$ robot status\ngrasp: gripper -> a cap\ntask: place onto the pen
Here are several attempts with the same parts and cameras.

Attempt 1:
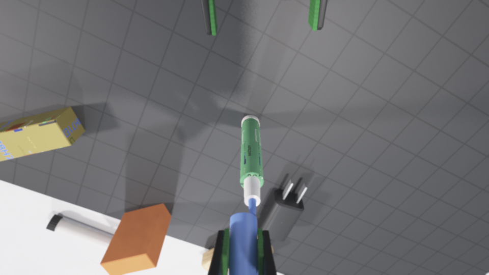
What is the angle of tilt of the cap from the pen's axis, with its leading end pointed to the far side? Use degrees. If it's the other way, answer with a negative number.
-18

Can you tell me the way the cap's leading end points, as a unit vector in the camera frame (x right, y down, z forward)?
[-0.01, -0.76, 0.65]

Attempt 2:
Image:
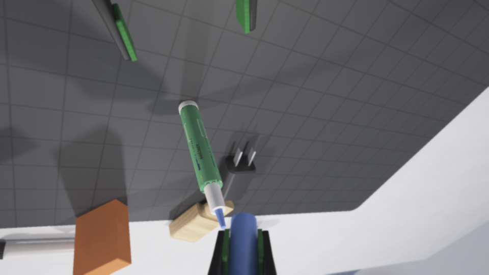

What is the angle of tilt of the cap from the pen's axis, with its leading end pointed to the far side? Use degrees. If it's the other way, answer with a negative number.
+11

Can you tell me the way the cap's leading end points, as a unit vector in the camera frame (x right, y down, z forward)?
[0.00, -0.63, 0.77]

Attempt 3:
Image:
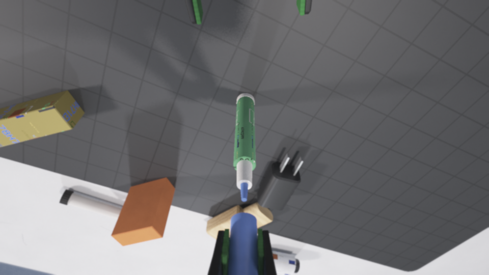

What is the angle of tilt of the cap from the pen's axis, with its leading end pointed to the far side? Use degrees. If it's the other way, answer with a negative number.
0

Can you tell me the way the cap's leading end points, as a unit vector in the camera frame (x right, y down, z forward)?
[0.00, -0.63, 0.77]

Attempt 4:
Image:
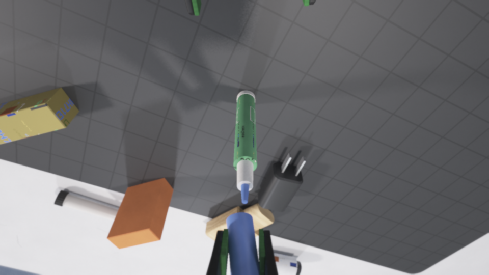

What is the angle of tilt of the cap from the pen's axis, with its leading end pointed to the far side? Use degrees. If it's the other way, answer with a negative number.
-7

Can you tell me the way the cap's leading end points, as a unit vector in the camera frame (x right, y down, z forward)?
[-0.12, -0.72, 0.68]

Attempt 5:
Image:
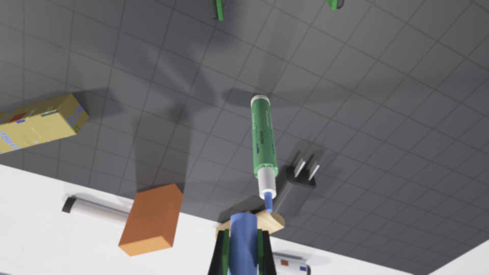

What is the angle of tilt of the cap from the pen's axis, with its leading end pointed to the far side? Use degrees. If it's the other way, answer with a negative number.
-15

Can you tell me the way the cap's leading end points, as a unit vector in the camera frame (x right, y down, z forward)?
[0.01, -0.81, 0.58]

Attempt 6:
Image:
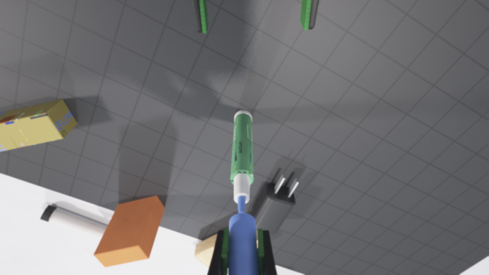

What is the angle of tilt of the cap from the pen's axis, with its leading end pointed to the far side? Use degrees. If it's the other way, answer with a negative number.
+1

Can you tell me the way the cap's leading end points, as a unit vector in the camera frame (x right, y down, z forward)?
[-0.03, -0.54, 0.84]

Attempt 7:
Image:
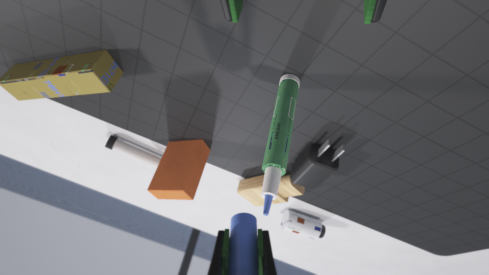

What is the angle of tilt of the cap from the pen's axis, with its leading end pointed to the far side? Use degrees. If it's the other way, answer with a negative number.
+16

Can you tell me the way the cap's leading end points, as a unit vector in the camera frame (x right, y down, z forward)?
[0.00, -0.63, 0.77]
